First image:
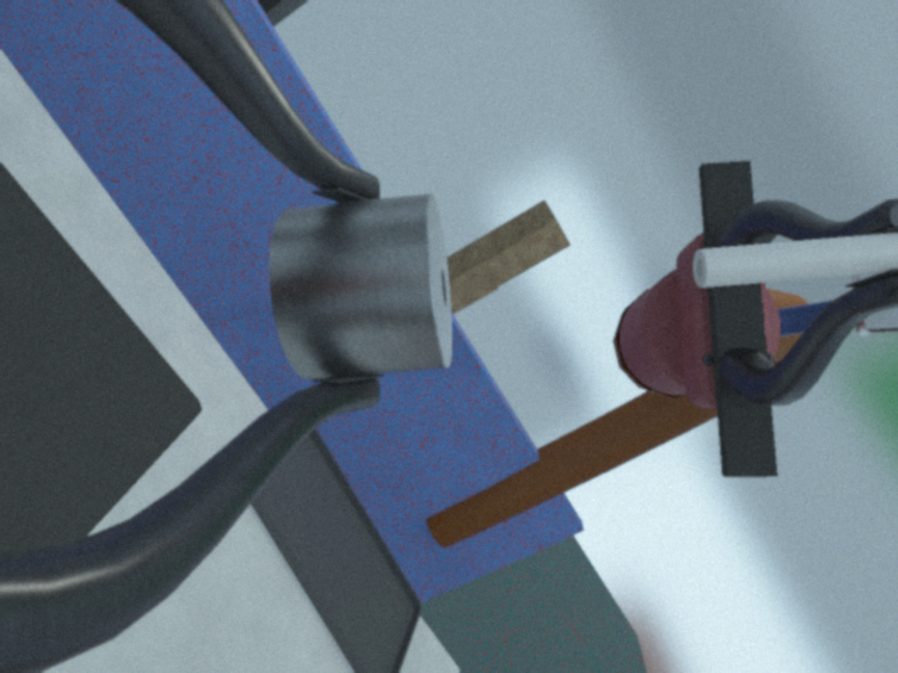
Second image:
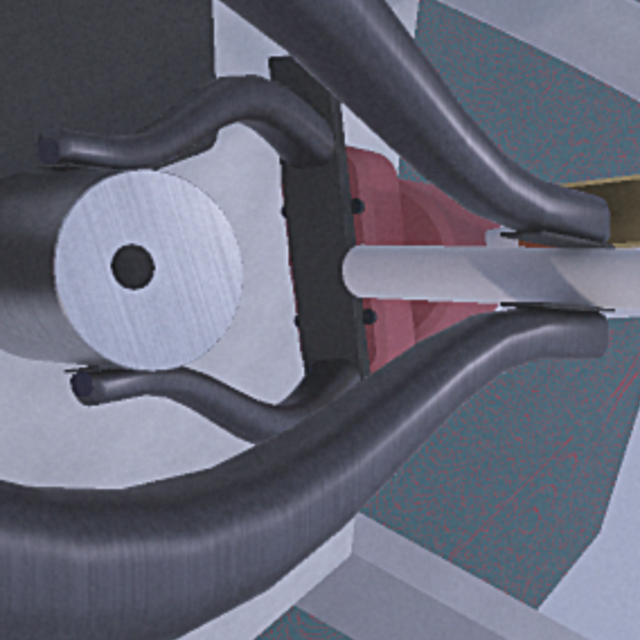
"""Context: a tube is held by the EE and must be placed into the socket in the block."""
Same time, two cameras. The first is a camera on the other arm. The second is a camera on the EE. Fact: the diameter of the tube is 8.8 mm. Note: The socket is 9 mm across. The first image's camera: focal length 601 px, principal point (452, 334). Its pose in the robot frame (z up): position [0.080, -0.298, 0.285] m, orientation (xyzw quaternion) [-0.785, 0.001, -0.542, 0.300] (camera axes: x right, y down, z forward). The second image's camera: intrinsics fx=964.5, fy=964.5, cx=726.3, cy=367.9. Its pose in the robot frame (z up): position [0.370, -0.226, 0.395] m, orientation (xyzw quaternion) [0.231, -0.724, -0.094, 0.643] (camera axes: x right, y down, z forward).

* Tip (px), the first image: (699, 268)
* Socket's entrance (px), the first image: (444, 287)
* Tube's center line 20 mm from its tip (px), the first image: (787, 261)
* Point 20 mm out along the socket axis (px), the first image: (527, 280)
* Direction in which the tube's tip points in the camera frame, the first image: [-1.00, 0.08, 0.05]
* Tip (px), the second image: (363, 271)
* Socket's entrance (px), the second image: (133, 267)
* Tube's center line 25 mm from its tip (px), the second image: (480, 274)
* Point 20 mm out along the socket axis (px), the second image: (205, 269)
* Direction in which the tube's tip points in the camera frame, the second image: [-0.90, -0.06, 0.42]
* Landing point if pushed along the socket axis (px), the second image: (123, 262)
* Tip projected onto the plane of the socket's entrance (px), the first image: (445, 292)
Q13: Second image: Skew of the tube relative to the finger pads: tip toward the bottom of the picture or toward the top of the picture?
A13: Up
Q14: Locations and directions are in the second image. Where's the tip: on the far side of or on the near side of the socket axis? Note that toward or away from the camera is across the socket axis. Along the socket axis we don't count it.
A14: Near side
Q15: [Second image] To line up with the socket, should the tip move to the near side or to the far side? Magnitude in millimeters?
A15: 2.0 mm to the far side
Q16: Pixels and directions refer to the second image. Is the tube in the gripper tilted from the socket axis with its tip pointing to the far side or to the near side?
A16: Far side
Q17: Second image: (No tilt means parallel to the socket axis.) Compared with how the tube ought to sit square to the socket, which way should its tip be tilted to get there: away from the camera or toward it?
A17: Toward it
